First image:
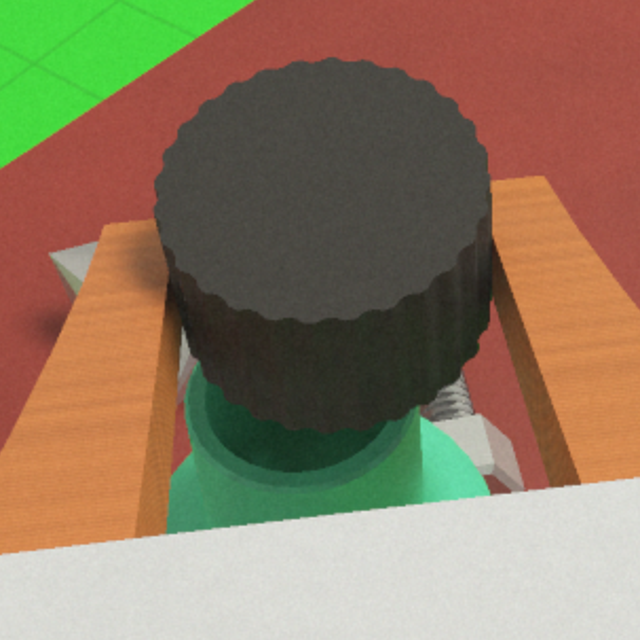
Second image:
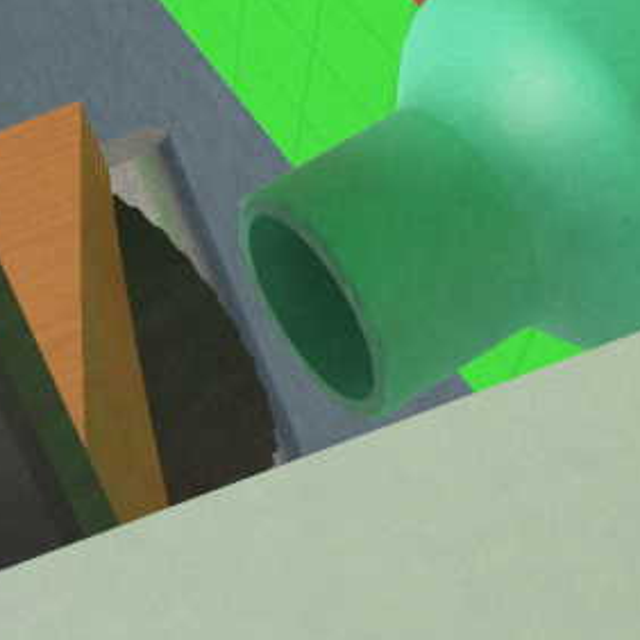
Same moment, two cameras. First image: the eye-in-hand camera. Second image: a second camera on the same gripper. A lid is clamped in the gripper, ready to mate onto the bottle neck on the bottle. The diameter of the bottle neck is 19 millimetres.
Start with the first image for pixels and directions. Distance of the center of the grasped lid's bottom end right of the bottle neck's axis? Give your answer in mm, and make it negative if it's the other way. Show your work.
Leading end at [336, 295], bottle neck at [300, 390]
Gap along the axis ≈ 10.6 mm
Pushed straight on, it lands at [346, 382]
Its miss has a component of 46.3 px right
Scale that way ≈ 12.34 px/mm
Offset = 46.3 / 12.34 = 3.8 mm
Answer: 3.8
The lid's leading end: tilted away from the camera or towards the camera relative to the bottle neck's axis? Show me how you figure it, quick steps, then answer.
Leading end at [336, 295]
10 mm back along its center line: [326, 215]
If it were straight, that would be at [327, 204]
The difference has a component of 10.0 px towards the camera
At about 9.95 px/mm, that's 10.0 / 9.95 = 1.0 mm
Its rear end leans asin(1.0 / 10) = 6° that way, so its leading end points away from the camera
Answer: away
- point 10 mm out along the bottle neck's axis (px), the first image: [289, 309]
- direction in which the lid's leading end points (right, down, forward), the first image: [0.06, 0.68, 0.73]
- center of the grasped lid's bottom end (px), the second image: [167, 334]
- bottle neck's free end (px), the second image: [309, 308]
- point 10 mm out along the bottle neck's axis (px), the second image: [195, 375]
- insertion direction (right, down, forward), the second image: [0.83, -0.45, 0.31]
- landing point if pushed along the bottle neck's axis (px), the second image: [290, 263]
